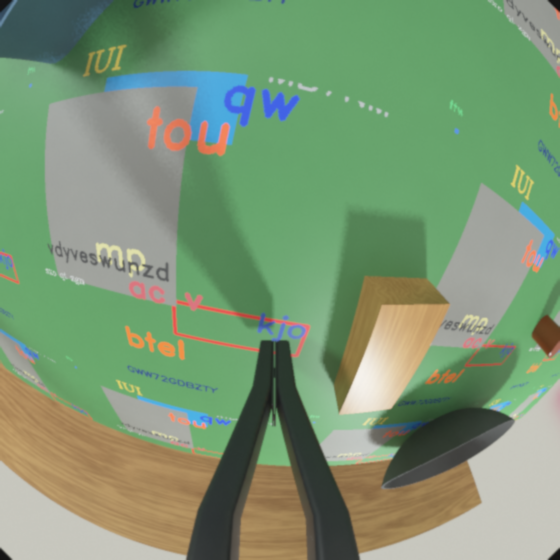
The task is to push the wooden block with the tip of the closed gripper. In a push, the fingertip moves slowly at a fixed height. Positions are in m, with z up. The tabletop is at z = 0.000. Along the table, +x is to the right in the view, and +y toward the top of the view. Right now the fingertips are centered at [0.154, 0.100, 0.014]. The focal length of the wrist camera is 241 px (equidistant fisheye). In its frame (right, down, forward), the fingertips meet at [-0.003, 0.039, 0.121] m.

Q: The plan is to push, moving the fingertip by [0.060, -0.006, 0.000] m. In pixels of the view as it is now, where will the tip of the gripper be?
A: [379, 356]

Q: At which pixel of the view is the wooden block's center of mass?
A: [382, 355]

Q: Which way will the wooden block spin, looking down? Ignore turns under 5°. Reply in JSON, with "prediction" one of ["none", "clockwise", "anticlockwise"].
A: {"prediction": "none"}
